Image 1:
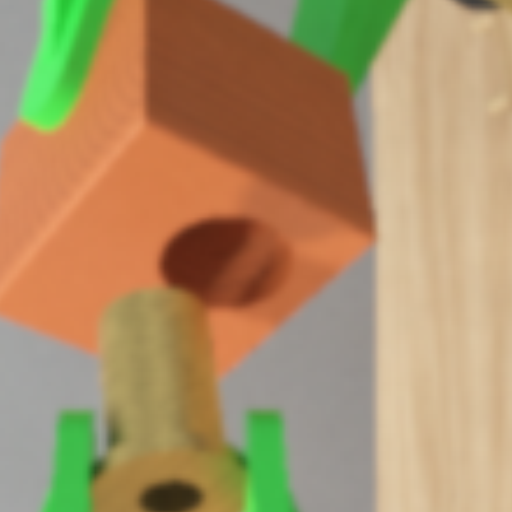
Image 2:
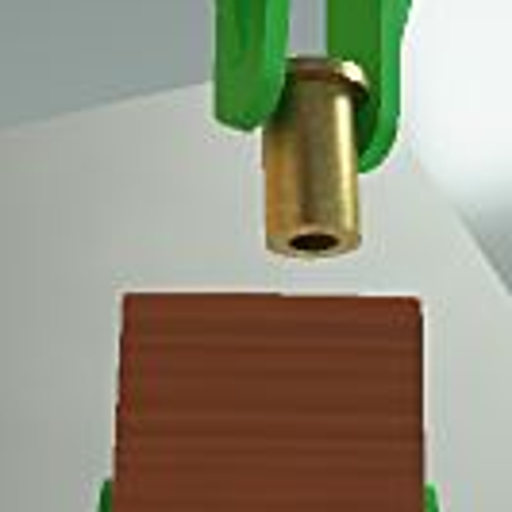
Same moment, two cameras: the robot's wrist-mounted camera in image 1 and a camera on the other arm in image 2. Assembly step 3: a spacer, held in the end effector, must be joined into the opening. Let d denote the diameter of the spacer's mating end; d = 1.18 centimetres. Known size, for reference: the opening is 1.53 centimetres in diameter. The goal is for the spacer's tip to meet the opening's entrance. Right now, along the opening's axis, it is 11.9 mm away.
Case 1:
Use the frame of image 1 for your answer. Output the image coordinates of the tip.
(153, 325)
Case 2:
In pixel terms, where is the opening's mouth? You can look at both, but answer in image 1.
(226, 264)
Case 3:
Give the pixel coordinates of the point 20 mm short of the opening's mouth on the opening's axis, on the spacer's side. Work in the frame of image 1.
(235, 405)
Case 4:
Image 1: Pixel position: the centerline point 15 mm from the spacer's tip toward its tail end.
(165, 441)
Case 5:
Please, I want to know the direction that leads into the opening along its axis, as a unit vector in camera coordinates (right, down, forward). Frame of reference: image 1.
[-0.02, -0.83, 0.56]
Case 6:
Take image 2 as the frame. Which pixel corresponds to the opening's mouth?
(239, 328)
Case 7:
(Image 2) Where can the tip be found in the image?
(314, 242)
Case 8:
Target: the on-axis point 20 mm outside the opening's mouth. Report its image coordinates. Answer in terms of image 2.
(243, 174)
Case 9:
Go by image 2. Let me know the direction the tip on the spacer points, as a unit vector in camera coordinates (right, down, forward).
[0.04, 0.99, -0.09]
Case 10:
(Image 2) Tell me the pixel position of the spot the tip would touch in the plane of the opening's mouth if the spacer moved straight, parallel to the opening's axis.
(313, 335)
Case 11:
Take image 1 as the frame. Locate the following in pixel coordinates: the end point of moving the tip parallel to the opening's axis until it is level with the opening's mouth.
(152, 244)
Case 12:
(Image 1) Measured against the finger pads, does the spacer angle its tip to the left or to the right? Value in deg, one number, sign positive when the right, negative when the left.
-5
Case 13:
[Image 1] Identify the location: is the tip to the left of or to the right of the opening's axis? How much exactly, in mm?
8 mm left
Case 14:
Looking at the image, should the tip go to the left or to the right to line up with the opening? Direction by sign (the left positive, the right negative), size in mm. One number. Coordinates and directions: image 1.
-8
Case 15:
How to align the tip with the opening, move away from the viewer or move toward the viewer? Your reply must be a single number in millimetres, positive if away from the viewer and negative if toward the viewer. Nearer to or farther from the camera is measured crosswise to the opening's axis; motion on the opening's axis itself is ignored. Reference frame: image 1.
4
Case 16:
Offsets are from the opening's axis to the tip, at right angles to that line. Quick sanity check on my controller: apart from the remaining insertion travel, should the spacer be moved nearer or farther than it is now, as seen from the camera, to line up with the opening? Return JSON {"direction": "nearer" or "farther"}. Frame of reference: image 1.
{"direction": "farther"}
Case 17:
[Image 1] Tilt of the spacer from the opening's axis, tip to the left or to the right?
Left
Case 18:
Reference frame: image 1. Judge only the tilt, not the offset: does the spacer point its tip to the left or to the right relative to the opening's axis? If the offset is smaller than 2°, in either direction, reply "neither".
Left
